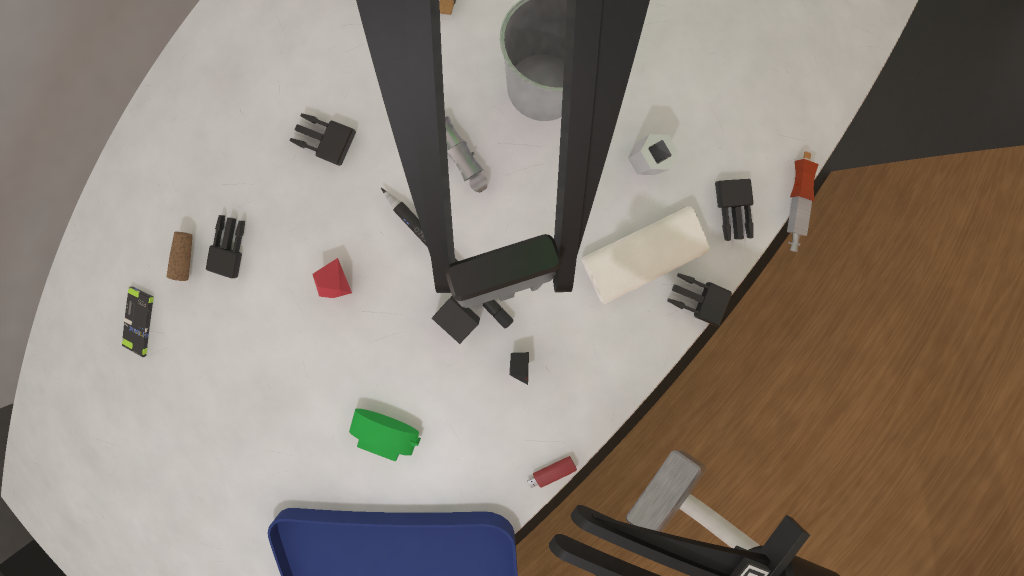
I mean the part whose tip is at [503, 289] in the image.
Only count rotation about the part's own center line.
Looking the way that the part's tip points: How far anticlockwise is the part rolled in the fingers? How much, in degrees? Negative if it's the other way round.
18

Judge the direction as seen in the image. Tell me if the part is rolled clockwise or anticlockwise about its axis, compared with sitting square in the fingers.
anticlockwise
